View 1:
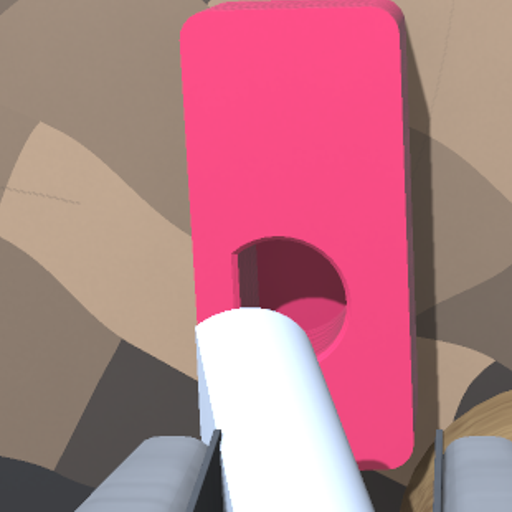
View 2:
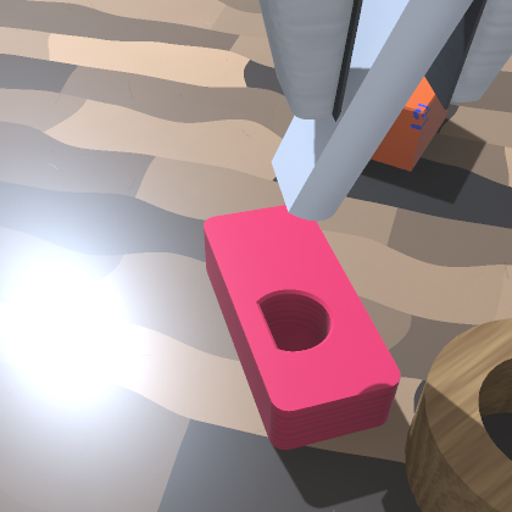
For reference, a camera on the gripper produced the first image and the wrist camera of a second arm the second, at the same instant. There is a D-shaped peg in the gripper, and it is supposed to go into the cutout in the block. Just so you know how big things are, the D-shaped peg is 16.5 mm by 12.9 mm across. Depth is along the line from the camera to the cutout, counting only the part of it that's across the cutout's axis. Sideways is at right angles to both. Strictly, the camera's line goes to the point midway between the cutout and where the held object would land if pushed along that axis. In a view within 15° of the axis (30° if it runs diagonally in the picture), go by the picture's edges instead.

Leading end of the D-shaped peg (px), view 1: (241, 374)
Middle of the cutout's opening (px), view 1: (279, 305)
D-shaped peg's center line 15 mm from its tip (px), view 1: (263, 457)
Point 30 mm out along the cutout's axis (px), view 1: (236, 397)
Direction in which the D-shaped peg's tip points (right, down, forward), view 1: [-0.32, -0.30, 0.90]
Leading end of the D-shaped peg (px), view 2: (300, 189)
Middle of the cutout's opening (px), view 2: (291, 319)
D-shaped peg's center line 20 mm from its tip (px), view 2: (348, 106)
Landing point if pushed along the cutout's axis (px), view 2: (291, 306)
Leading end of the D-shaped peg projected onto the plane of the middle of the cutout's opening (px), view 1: (288, 277)
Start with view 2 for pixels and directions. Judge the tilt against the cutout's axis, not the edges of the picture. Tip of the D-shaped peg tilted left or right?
Left
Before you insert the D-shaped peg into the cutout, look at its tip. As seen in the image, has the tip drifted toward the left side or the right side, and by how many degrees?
The left side, 21 degrees
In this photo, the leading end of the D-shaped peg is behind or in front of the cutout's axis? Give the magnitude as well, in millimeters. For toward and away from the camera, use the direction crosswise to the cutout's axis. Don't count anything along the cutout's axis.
4.2 mm behind
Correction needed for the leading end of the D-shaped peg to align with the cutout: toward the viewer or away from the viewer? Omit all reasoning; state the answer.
Toward
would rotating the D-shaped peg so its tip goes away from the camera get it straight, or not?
no
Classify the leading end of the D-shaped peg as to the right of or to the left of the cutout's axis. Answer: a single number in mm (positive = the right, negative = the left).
-0.2
